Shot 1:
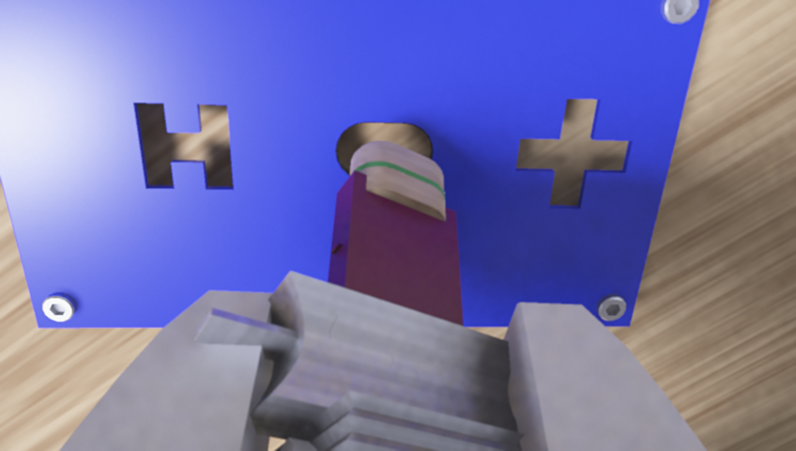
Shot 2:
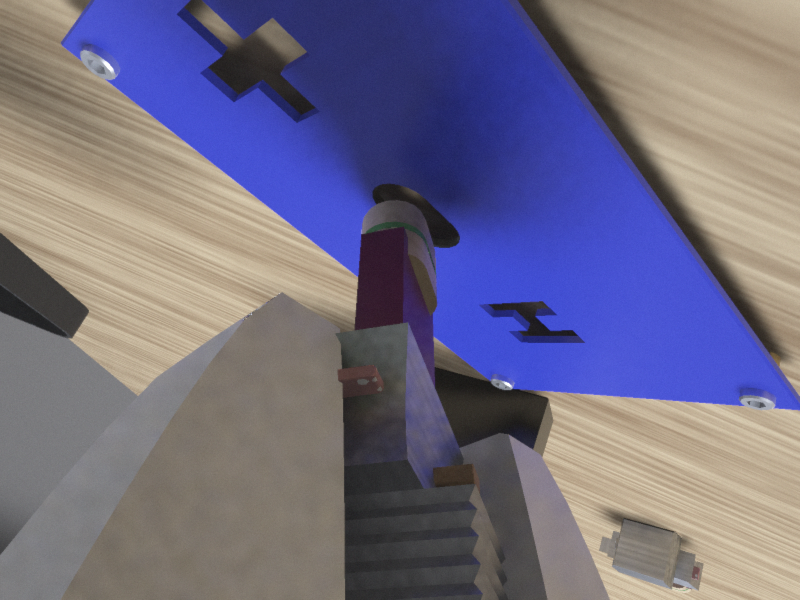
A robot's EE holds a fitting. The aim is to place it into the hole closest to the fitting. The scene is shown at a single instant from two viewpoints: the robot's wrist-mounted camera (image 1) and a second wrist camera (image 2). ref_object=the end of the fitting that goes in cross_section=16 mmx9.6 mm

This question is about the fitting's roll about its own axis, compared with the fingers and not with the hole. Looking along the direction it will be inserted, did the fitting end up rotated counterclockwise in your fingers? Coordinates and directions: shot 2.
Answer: No
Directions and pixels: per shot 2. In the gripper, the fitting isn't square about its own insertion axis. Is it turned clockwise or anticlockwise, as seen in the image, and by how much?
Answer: clockwise, 27.4°
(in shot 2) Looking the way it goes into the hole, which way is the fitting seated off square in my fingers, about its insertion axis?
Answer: Clockwise
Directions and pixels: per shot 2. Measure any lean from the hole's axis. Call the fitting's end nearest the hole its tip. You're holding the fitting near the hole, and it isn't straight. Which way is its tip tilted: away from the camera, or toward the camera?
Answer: away
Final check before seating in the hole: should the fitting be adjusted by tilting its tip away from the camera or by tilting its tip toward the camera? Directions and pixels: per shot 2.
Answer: It should be adjusted by tilting its tip 20.5° toward the camera.
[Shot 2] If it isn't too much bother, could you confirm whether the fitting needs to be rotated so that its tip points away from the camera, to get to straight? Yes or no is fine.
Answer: No
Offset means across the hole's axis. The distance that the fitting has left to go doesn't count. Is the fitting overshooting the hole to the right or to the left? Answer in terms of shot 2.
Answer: left
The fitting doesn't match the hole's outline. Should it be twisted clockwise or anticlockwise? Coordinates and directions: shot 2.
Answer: anticlockwise
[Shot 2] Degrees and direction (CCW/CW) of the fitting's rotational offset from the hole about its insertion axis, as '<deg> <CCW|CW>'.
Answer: 27.4 CW
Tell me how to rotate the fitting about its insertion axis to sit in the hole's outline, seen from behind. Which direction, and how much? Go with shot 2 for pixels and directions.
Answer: Counterclockwise, 27.4 degrees
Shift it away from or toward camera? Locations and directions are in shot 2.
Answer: Away
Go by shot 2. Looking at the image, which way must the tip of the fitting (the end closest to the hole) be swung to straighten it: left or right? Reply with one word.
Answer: right
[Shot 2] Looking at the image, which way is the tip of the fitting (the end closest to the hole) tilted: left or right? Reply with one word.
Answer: left
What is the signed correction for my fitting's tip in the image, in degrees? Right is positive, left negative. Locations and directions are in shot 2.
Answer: 16.5°
